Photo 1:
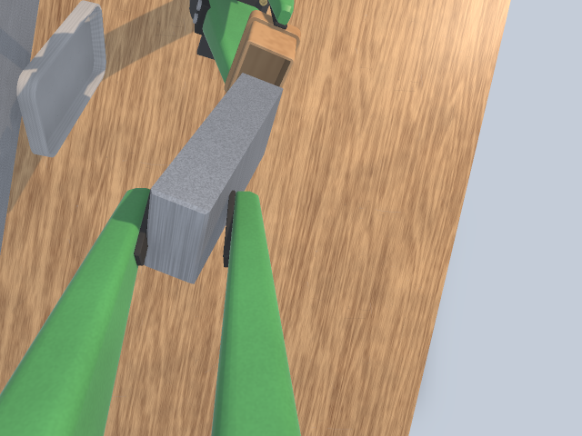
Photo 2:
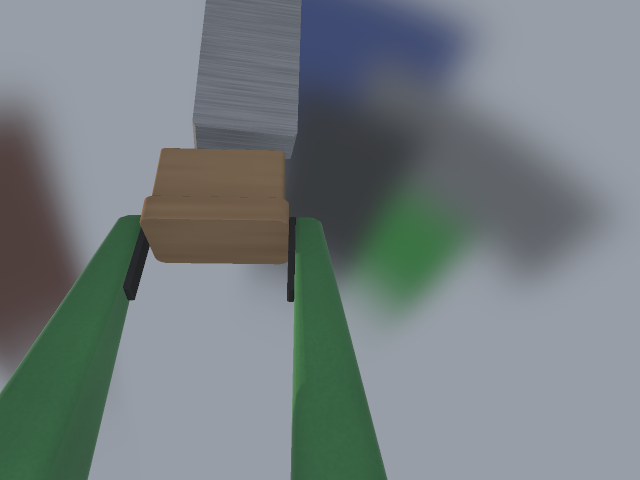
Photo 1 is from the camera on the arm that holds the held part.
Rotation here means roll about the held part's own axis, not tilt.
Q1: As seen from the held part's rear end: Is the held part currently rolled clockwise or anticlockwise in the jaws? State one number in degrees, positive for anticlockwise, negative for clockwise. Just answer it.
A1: -13

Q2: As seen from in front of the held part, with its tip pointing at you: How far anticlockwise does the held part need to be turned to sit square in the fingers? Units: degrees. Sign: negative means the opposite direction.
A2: -13

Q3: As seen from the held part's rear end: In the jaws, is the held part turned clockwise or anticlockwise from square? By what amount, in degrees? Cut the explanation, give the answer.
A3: clockwise, 13°
